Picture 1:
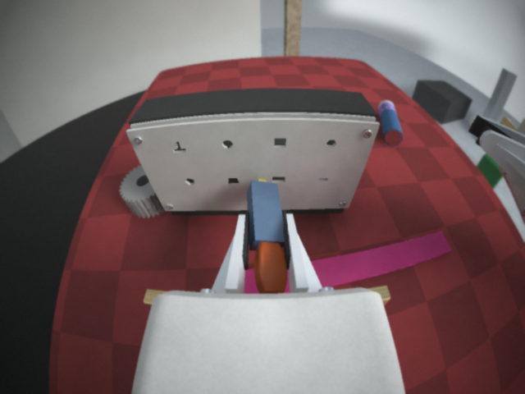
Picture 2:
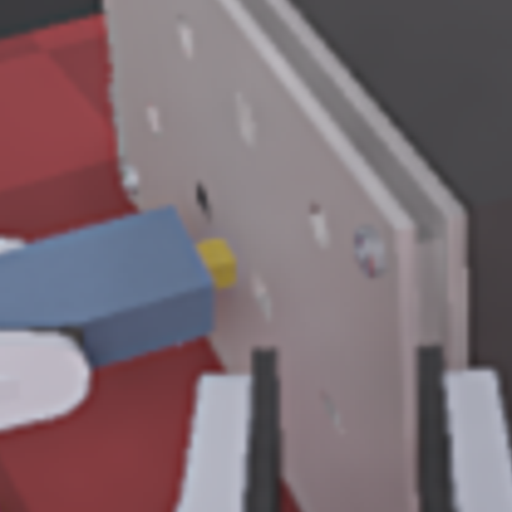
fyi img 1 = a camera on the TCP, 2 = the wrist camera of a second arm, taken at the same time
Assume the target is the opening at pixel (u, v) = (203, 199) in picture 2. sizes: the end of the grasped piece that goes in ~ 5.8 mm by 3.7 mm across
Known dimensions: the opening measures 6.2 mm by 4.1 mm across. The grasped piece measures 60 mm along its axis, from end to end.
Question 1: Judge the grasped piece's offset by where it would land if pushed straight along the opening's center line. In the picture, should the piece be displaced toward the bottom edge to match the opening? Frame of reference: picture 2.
No
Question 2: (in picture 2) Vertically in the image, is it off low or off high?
Low
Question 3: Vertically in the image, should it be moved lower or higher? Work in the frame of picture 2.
Higher
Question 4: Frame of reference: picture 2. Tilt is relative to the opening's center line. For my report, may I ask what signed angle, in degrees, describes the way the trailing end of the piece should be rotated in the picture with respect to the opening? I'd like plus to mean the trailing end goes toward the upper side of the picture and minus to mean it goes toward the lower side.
+2.3°
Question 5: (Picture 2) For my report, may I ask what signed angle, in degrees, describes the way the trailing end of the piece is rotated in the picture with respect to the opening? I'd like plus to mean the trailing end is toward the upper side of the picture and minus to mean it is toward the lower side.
-2.3°
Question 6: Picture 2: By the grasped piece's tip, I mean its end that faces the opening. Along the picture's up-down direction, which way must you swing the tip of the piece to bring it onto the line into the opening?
Downward
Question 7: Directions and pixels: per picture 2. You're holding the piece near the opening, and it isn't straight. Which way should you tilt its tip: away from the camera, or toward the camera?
toward
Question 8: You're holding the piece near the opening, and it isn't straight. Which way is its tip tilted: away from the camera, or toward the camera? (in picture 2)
away
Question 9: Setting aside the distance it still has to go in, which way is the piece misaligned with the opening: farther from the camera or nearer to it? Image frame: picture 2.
Nearer
